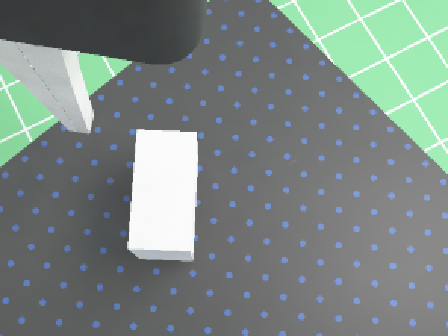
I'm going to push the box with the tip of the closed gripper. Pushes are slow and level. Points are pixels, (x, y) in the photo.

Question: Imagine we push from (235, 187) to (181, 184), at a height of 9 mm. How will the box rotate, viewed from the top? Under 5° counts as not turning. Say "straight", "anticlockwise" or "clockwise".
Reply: anticlockwise

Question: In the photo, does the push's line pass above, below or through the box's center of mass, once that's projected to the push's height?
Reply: Above it
